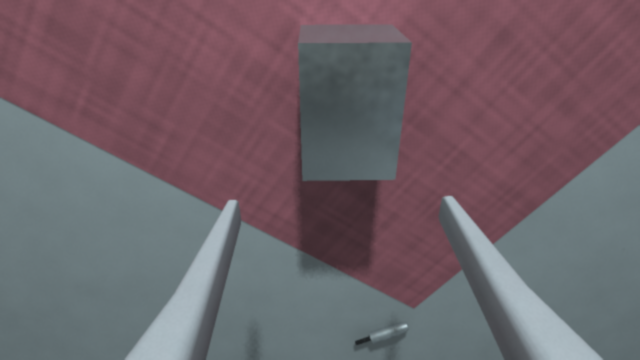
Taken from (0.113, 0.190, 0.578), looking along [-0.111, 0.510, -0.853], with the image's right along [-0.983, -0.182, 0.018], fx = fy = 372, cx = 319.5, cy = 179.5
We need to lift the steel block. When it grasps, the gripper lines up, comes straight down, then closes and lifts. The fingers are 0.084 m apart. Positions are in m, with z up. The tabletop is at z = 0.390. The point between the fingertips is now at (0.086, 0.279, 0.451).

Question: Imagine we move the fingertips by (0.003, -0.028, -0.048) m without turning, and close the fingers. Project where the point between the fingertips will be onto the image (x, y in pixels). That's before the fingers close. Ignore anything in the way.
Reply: (339, 105)

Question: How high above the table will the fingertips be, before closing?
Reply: 0.013 m

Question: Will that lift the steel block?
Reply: Yes.
